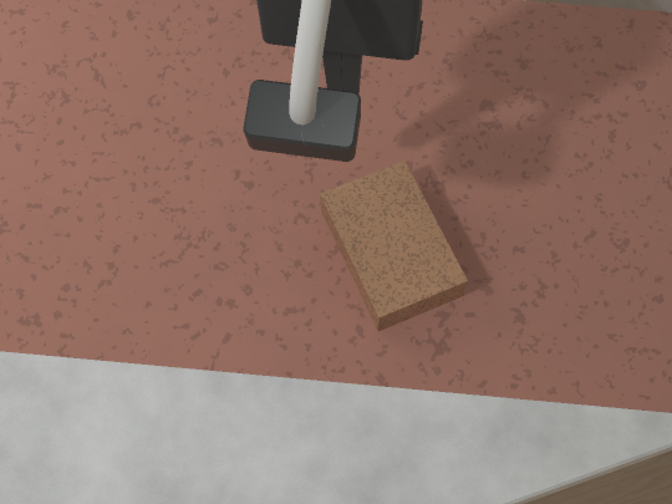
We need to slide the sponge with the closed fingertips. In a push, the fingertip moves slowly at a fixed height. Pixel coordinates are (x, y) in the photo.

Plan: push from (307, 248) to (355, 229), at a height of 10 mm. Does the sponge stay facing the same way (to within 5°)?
No.

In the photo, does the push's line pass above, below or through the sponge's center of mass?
Above it

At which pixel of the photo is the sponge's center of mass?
(391, 244)

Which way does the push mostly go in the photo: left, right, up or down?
right
